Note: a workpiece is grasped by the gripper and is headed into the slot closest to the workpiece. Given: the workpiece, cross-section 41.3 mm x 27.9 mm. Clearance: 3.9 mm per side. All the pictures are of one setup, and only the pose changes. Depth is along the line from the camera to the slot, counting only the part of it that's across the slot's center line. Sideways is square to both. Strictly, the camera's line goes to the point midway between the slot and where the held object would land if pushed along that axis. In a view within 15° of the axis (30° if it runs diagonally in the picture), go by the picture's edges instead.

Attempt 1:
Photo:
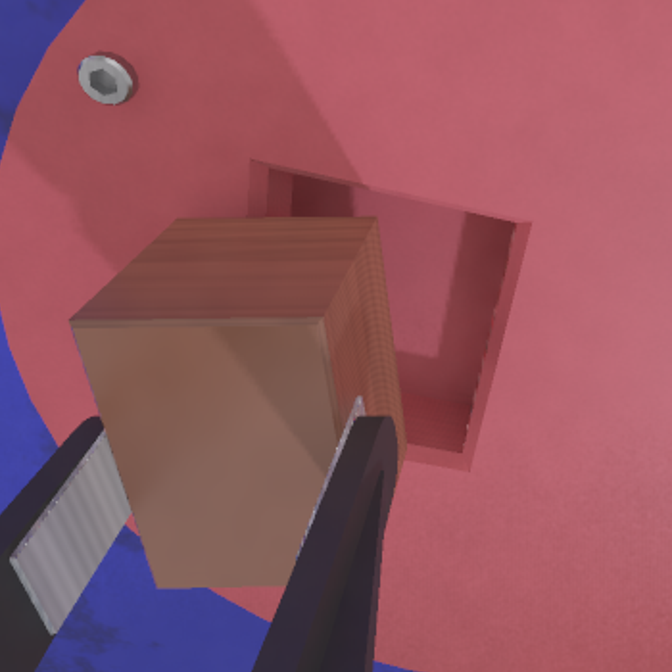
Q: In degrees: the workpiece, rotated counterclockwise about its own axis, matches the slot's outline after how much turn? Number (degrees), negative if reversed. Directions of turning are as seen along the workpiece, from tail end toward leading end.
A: -14.4
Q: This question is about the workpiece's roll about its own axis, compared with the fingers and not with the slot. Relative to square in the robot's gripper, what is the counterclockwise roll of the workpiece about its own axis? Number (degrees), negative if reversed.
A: 0.1
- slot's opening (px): (373, 334)
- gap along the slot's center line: 4 mm

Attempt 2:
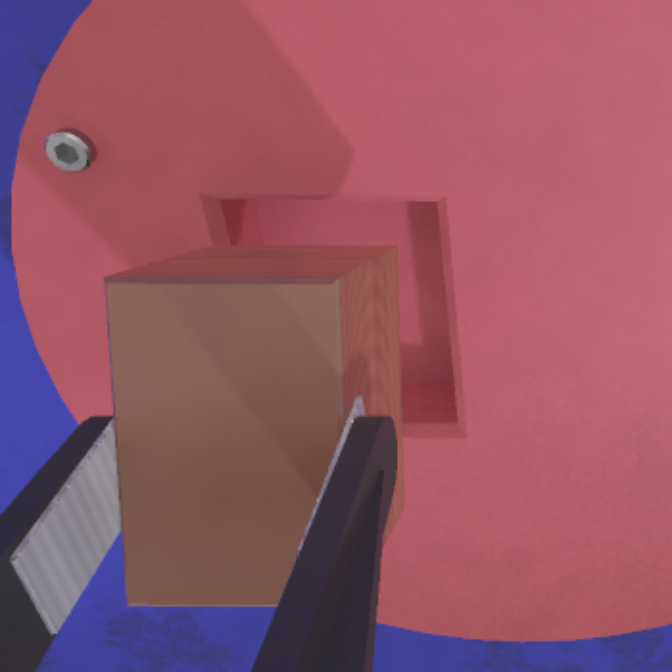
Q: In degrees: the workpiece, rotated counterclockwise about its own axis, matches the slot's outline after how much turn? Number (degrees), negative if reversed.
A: -0.9
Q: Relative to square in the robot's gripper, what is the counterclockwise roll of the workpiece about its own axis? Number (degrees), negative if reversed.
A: -0.1
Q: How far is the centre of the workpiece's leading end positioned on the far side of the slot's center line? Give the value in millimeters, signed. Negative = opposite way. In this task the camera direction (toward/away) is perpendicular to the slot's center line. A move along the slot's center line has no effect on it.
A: -4
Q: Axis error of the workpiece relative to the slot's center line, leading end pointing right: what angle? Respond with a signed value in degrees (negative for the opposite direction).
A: 11.0
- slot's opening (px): (346, 327)
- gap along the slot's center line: 19 mm

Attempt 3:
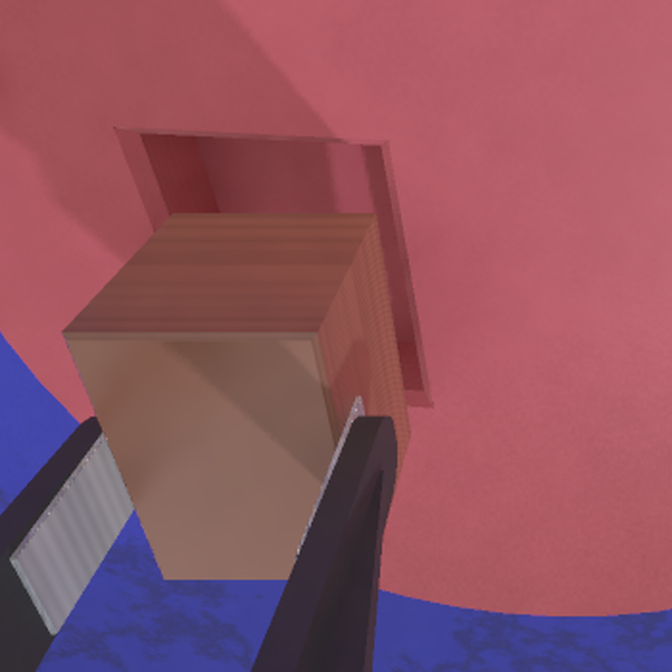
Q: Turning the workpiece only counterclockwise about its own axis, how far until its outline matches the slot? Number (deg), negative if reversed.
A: -0.3
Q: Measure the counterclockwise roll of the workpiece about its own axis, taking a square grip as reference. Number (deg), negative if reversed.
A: 0.0
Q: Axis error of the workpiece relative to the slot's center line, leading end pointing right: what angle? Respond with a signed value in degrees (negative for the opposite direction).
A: -1.7
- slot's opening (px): (290, 282)
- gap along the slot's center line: 8 mm

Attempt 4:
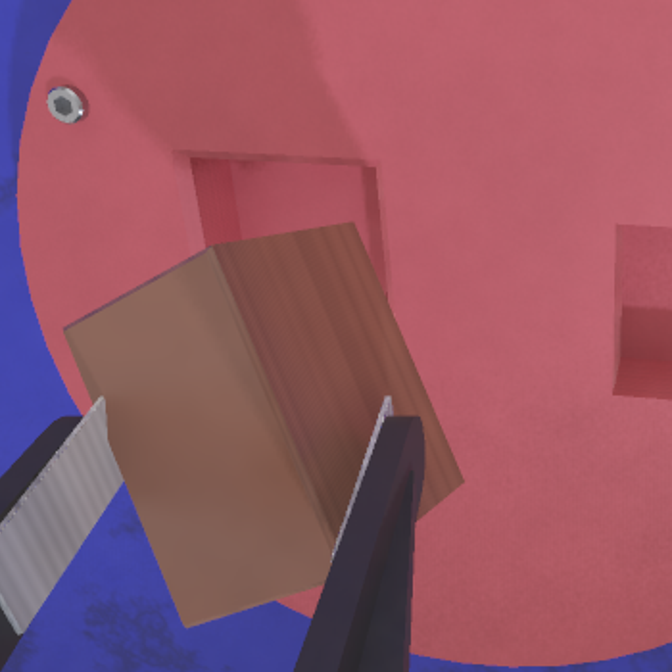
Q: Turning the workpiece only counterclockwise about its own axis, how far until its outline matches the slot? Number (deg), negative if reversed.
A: -29.3
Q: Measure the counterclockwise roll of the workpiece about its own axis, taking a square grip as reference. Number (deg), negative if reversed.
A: 25.2
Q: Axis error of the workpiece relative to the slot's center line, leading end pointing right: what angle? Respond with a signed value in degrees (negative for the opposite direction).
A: 18.3
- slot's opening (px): (293, 289)
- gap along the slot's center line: 29 mm

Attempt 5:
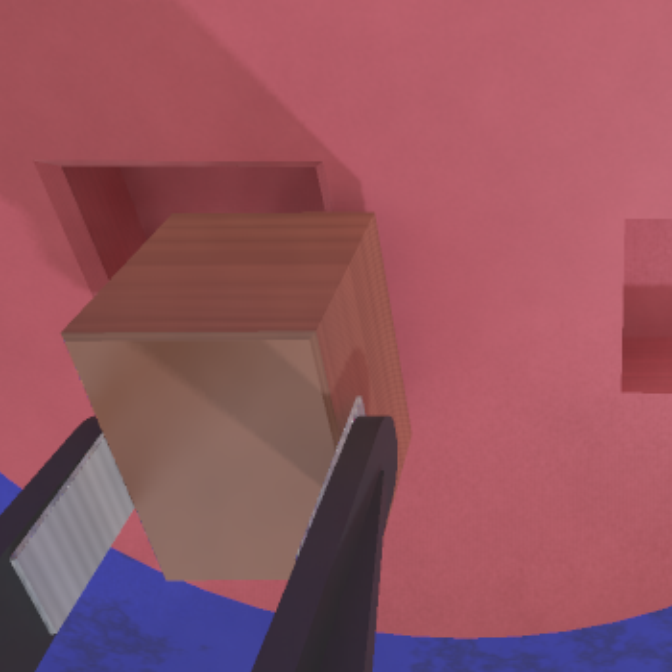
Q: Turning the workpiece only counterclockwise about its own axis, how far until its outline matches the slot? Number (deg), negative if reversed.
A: -0.4
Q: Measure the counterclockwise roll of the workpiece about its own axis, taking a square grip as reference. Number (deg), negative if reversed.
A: 0.4
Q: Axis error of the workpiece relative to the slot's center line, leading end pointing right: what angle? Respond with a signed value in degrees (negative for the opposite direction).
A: 1.7
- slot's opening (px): (227, 311)
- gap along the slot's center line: 4 mm
